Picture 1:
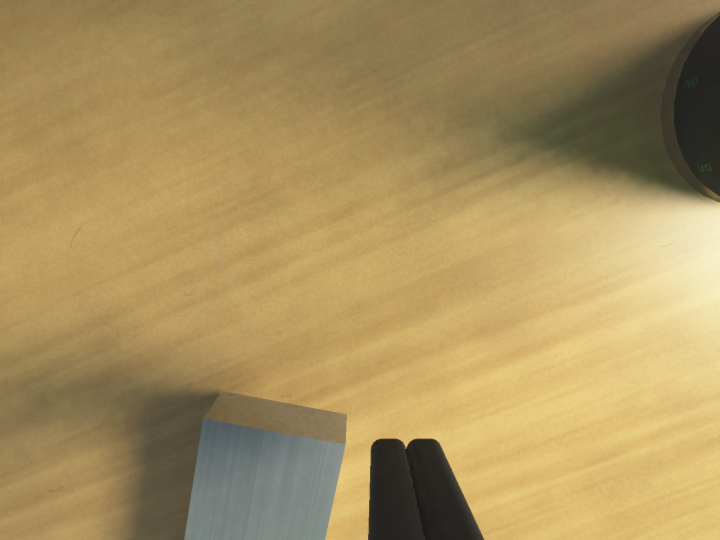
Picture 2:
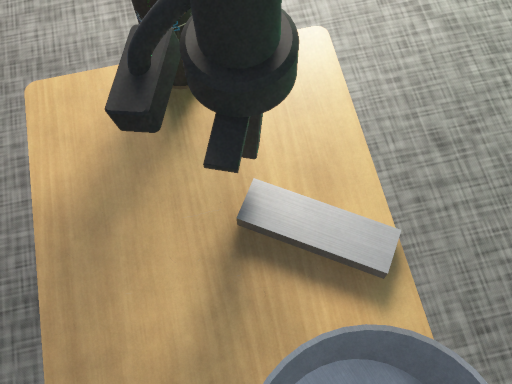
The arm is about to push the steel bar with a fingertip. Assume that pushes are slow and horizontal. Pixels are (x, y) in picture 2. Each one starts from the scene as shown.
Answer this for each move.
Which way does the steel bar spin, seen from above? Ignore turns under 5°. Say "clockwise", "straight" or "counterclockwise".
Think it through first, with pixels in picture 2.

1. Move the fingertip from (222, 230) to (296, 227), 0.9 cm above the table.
Center of mass: (317, 227)
The line of the push goes through the center of mass.
The fingertip meets that side 67° from head-on, so it slides along it, and the force ends up left of the center of mass.
That turns it clockwise.
Answer: clockwise

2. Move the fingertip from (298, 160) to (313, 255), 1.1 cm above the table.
Center of mass: (317, 227)
Looking along the push, its line passes 0.7 cm right of the center of mass.
Pushing on the right turns it counterclockwise.
Answer: counterclockwise

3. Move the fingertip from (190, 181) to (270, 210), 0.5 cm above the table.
Center of mass: (317, 227)
Looking along the push, its line passes 0.1 cm left of the center of mass.
That leaves almost no lever to turn it.
Answer: straight

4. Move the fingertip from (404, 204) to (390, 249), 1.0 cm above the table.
Center of mass: (317, 227)
Looking along the push, its line passes 5.8 cm left of the center of mass.
Pushing on the left turns it clockwise.
Answer: clockwise

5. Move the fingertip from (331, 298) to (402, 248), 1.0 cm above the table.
Center of mass: (317, 227)
Looking along the push, its line passes 5.1 cm right of the center of mass.
Pushing on the right turns it counterclockwise.
Answer: counterclockwise

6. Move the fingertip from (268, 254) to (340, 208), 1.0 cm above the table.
Center of mass: (317, 227)
Looking along the push, its line passes 0.2 cm left of the center of mass.
The fingertip meets that side 35° from head-on, so it slides along it, and the force ends up left of the center of mass.
That turns it clockwise.
Answer: clockwise
